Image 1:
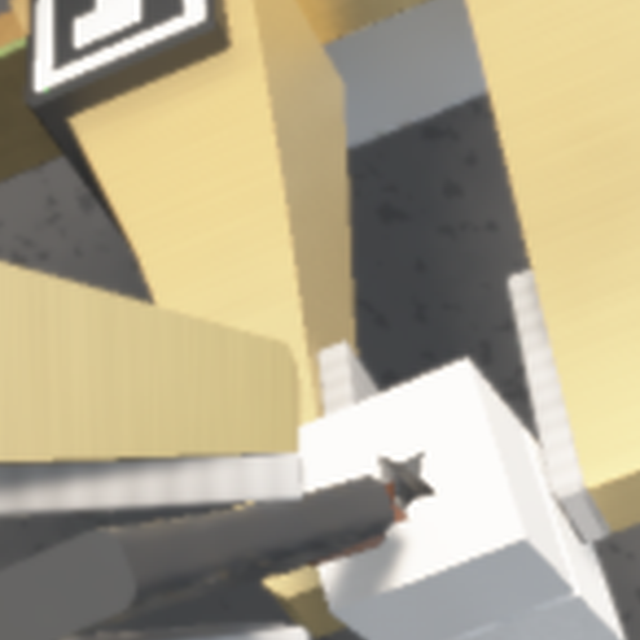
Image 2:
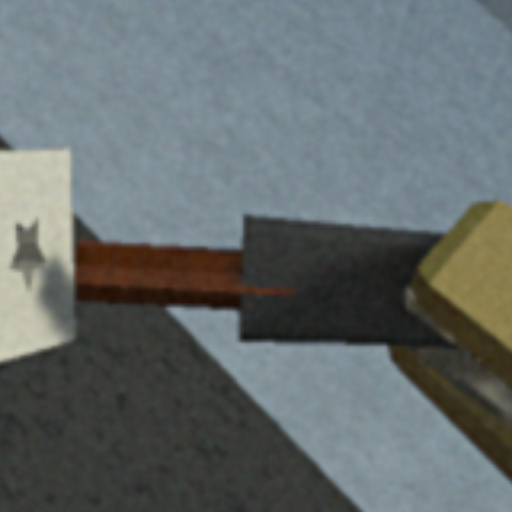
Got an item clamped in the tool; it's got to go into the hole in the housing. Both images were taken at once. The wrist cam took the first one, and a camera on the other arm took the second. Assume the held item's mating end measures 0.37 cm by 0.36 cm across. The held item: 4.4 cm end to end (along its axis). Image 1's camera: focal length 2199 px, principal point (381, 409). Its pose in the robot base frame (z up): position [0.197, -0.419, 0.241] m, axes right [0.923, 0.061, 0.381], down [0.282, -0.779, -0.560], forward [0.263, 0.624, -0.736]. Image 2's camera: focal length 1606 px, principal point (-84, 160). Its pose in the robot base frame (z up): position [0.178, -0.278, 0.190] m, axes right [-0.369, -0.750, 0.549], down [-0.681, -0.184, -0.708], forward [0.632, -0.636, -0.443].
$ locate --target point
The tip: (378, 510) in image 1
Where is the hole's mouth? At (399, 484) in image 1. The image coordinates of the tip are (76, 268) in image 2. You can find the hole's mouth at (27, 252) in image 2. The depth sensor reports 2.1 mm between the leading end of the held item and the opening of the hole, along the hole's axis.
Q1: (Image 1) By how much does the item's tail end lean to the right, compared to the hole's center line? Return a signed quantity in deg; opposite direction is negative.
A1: 2

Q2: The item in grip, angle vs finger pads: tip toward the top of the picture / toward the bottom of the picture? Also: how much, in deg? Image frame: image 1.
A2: 2° up

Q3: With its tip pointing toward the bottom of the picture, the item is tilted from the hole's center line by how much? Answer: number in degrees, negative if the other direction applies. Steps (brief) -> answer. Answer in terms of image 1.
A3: Tip at (378, 510)
30 mm back along its center line: (180, 563)
If it were straight, that would be at (146, 298)
The difference has a component of 249.0 px toward the bottom of the picture
At about 21.44 px/mm, that's 249.0 / 21.44 = 11.6 mm
Its tail end leans asin(11.6 / 30) = 23° that way, so its tip points toward the top of the picture
Answer: -23

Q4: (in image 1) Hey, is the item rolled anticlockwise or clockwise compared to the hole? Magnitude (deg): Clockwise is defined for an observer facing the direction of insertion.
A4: 1° anticlockwise

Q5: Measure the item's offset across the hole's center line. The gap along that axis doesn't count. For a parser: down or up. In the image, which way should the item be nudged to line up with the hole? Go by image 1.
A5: up

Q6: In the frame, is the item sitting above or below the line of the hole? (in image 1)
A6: Below
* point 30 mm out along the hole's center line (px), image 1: (178, 270)
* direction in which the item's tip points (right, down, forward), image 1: [0.28, -0.03, 0.96]
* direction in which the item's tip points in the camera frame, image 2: [-0.98, -0.05, 0.17]
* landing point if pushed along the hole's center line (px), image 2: (44, 267)
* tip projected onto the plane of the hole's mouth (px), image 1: (391, 522)

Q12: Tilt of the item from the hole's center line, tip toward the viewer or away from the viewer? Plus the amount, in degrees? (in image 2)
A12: 23° toward

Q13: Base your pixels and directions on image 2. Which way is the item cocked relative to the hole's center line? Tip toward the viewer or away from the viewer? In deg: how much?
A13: 23° toward
